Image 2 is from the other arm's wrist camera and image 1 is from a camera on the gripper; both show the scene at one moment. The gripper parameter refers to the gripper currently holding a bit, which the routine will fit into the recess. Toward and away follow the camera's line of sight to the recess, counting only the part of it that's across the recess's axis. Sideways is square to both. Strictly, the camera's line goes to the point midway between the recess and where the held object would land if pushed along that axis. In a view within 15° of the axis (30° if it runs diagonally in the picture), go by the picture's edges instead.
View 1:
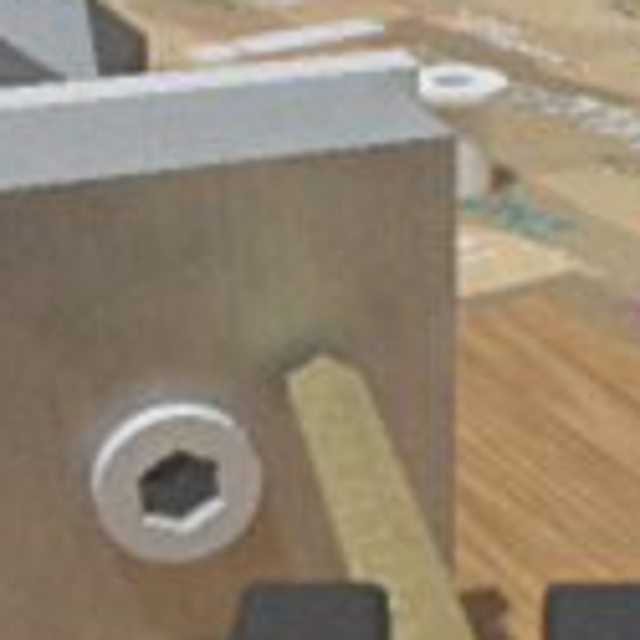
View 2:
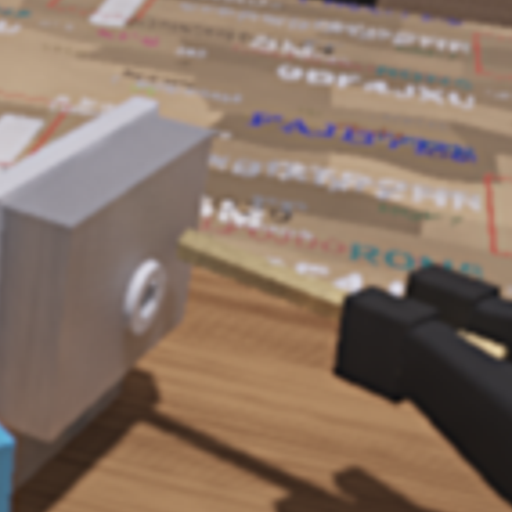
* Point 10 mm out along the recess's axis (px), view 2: (196, 315)
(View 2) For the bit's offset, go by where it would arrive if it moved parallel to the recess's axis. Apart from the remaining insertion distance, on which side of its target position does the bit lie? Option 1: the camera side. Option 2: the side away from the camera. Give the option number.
2
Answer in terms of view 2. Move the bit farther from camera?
No
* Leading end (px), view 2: (183, 244)
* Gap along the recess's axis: 0.5 mm
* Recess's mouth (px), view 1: (181, 490)
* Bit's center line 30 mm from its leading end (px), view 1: (397, 590)
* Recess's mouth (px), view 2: (149, 299)
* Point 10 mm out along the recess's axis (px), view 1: (210, 551)
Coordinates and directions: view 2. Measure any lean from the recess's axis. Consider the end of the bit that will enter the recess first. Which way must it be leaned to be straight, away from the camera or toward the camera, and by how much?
Toward the camera, 7.2°
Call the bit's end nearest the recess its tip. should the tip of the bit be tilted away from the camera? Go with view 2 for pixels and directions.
no
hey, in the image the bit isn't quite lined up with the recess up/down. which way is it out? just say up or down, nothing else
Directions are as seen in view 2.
up
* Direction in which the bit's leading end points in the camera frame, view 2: [-0.78, -0.39, 0.48]
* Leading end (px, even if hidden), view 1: (322, 391)
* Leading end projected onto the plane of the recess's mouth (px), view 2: (181, 243)
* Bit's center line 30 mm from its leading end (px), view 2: (321, 297)
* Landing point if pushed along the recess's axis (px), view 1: (320, 388)
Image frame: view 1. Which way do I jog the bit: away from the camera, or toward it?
away
